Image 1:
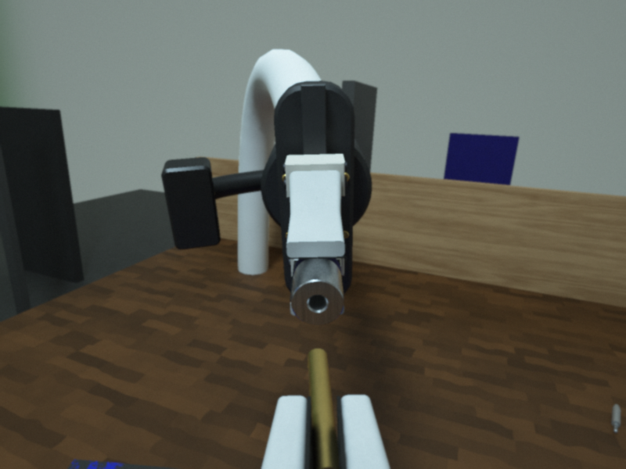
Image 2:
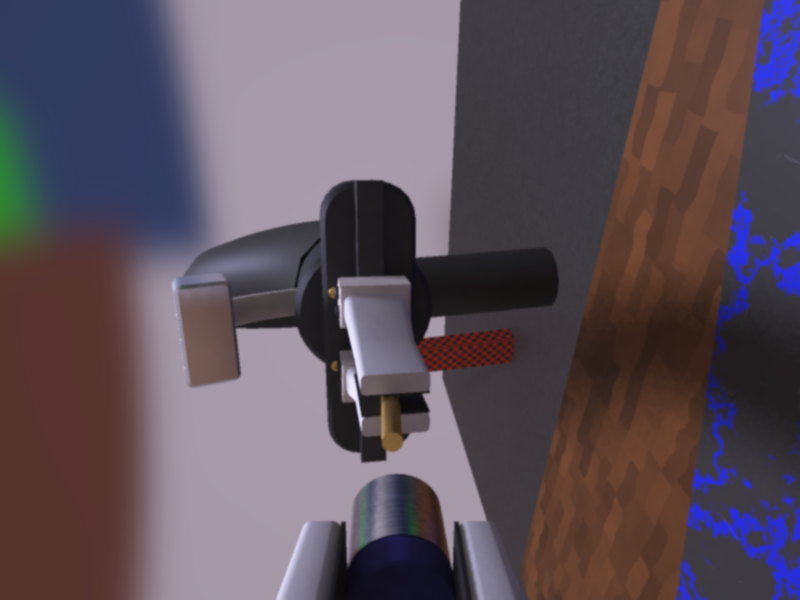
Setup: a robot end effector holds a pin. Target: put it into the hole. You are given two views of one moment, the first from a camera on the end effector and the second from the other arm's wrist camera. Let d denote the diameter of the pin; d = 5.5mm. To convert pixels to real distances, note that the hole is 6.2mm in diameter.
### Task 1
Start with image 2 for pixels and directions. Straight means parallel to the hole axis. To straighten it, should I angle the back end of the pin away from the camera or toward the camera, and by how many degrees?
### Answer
Toward the camera, 3 degrees
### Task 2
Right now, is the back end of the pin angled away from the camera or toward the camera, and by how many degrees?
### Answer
Away from the camera, 3 degrees
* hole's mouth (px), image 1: (317, 303)
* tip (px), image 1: (317, 356)
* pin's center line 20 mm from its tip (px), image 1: (322, 413)
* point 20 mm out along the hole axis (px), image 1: (317, 340)
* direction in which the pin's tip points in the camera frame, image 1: [-0.05, -0.39, 0.92]
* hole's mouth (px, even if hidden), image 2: (396, 511)
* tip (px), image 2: (392, 442)
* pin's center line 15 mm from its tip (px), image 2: (391, 417)
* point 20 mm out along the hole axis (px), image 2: (393, 458)
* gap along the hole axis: 27 mm
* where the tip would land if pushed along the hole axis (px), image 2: (395, 511)
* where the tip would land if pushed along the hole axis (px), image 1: (317, 303)
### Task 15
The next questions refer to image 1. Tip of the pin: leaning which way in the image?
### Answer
Left
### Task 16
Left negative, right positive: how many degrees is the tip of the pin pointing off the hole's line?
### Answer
-3°
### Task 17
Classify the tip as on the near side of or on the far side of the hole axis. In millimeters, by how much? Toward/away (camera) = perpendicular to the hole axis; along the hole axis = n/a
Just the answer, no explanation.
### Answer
0 mm
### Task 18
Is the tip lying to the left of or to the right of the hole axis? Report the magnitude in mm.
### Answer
0 mm
